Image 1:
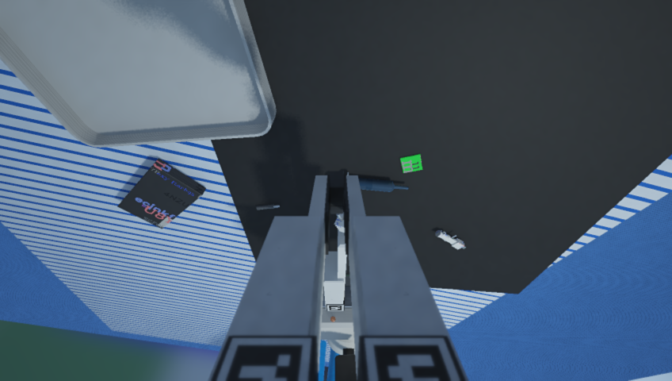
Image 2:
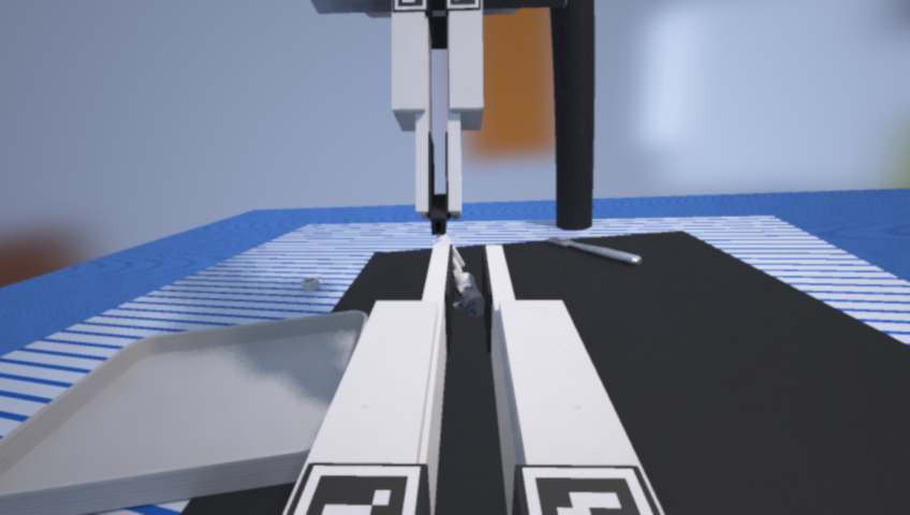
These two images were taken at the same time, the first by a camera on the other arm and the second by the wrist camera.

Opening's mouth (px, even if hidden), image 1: (336, 206)
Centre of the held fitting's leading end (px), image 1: (338, 212)
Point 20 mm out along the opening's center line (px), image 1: (336, 221)
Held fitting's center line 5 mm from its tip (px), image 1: (341, 215)
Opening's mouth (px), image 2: (438, 226)
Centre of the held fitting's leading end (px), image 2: (440, 238)
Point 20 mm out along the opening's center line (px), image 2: (435, 248)
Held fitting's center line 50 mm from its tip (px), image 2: (475, 304)
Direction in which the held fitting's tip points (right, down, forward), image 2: [-0.28, -0.50, 0.82]
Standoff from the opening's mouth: 9.2 mm
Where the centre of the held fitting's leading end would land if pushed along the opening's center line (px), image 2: (441, 228)
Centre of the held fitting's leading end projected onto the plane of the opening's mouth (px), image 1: (339, 204)
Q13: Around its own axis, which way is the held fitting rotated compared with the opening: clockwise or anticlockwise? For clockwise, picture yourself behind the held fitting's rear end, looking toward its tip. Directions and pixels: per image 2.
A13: Anticlockwise
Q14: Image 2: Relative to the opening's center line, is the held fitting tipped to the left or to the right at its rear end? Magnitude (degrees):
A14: Right, 17.1 degrees
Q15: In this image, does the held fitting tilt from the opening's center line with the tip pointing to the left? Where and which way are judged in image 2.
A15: Yes
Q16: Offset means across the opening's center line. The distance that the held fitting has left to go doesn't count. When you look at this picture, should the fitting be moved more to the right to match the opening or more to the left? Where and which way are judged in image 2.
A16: left
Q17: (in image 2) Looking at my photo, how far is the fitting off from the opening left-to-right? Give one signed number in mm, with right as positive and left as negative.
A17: +1.5 mm
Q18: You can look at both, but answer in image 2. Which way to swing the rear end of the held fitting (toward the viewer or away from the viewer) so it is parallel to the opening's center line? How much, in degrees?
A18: Away, 3.3 degrees
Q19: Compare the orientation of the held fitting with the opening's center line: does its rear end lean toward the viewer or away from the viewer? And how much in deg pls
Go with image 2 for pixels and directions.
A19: Toward, 3.3 degrees
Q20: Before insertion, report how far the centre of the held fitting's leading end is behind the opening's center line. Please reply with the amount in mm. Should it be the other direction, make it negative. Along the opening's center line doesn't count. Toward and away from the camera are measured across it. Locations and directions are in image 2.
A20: 0.8
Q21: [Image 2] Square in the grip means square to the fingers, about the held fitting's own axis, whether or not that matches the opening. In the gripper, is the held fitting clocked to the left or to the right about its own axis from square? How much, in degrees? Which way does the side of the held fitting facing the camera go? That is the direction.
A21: Unclear from this view: somewhere between 49.0 degrees left and 19.0 degrees left. A closer look or another angle would help.
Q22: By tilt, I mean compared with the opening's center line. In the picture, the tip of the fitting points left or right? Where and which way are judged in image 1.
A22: left
